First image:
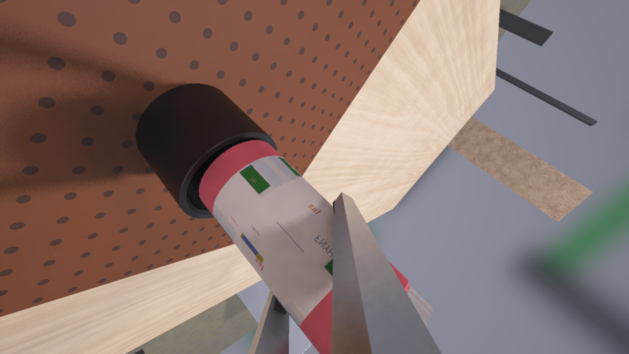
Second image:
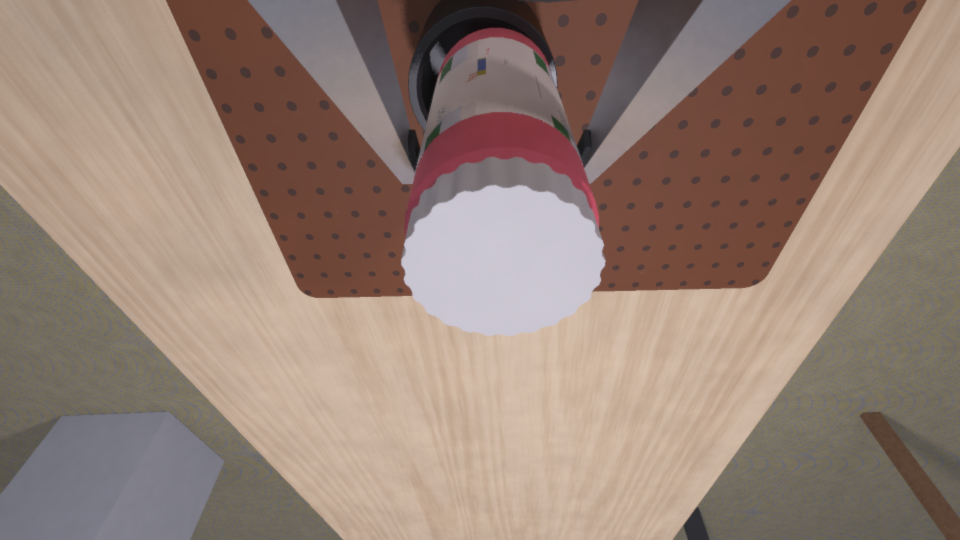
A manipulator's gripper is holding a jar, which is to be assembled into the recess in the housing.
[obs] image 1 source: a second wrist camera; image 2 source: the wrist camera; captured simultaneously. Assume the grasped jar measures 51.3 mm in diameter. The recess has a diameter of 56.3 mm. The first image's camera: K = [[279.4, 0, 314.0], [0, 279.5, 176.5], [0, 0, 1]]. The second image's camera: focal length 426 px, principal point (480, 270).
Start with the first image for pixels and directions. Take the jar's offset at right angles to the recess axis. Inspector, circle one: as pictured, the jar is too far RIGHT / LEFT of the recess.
Right
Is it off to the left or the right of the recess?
right
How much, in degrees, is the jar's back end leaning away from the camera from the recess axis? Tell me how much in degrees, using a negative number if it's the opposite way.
0
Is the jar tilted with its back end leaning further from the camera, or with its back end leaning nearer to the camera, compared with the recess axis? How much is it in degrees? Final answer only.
0°
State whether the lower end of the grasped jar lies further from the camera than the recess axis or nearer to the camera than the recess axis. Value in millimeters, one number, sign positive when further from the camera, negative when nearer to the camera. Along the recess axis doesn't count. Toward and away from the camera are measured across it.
-4.0
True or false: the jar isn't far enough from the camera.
True
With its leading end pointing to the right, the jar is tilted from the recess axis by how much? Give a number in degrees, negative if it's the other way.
0
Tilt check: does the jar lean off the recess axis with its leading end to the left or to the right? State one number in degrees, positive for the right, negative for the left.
0
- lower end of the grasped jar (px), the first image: (237, 173)
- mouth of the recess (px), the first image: (234, 178)
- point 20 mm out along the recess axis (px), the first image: (253, 200)
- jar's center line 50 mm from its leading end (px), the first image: (290, 232)
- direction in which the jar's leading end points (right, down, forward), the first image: [-0.67, -0.64, 0.38]
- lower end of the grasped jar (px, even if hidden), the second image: (494, 90)
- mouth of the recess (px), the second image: (482, 92)
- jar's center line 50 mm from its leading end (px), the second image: (496, 140)
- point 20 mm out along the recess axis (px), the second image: (482, 110)
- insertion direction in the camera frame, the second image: [0.00, -0.68, 0.74]
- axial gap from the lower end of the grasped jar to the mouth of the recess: 1.3 mm
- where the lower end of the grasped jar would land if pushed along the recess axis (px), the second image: (494, 89)
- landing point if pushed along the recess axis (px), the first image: (236, 171)
